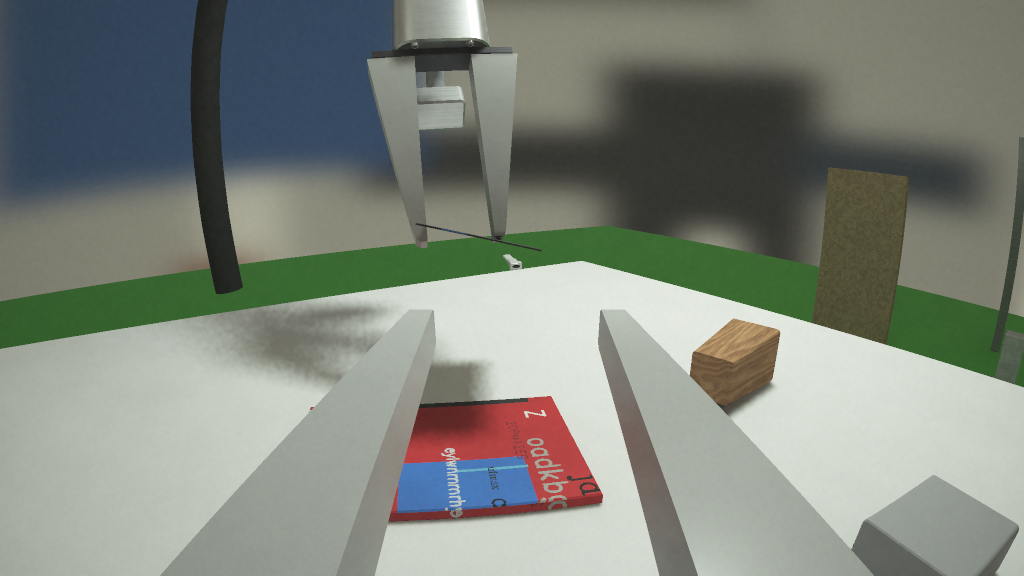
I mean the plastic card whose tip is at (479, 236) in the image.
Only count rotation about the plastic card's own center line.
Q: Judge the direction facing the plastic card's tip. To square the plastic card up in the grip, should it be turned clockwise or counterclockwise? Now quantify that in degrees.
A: Counterclockwise, 16 degrees
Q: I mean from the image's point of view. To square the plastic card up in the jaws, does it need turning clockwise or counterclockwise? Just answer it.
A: Counterclockwise
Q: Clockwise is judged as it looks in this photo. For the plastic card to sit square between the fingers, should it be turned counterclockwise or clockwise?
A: Counterclockwise
